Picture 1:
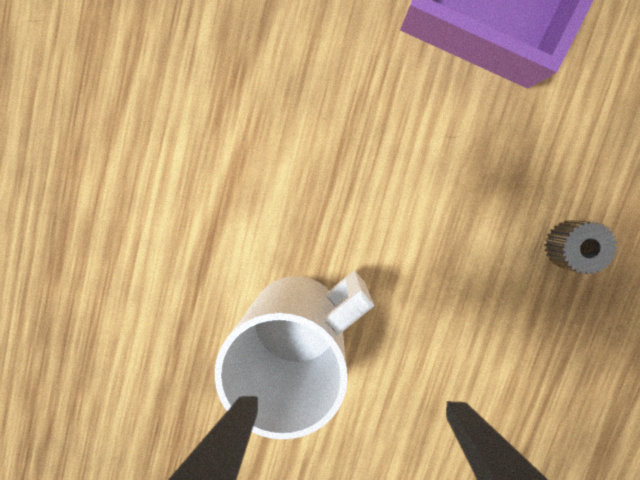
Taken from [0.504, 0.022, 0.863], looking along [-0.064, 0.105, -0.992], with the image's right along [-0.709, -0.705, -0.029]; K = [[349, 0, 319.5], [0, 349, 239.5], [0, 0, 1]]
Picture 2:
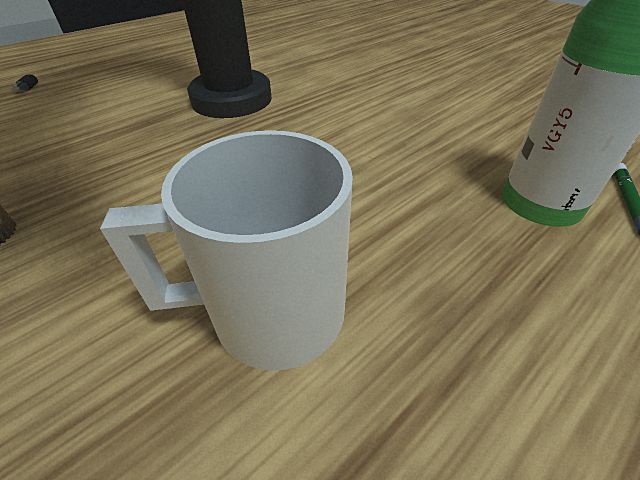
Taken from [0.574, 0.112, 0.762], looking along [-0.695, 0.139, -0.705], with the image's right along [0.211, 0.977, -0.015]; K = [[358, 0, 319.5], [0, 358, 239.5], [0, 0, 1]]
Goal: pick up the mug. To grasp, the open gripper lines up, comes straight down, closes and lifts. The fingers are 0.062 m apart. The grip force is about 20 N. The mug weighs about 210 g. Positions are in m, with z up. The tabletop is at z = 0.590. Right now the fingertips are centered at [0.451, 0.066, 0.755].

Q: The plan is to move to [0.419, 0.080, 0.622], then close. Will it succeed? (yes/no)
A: yes

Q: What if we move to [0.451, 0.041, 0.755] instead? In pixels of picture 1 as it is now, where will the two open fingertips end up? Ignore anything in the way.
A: [310, 353] and [503, 358]

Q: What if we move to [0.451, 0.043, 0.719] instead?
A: [311, 318] and [457, 321]
